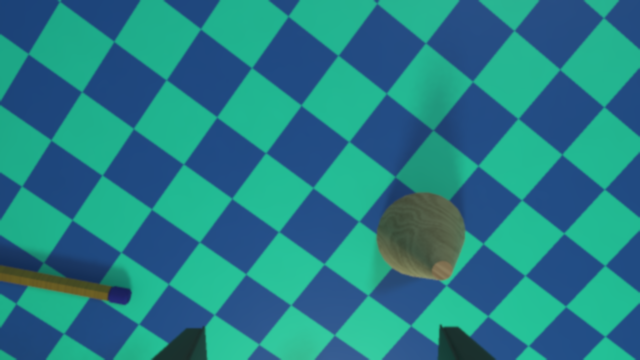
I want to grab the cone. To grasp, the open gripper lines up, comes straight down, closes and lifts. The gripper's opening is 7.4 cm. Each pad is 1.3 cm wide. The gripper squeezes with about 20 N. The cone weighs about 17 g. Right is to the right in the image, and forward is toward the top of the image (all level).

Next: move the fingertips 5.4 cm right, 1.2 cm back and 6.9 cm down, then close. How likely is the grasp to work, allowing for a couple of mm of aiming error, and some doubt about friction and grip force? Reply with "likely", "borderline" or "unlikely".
unlikely

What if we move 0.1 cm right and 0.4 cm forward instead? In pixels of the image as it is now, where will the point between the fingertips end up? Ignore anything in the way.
[325, 331]

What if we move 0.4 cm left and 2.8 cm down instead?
[310, 301]

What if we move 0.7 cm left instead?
[301, 343]

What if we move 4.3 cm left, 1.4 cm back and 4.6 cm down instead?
[219, 312]

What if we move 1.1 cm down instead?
[322, 324]

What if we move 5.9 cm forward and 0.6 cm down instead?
[322, 158]

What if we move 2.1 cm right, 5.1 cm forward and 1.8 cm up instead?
[402, 203]
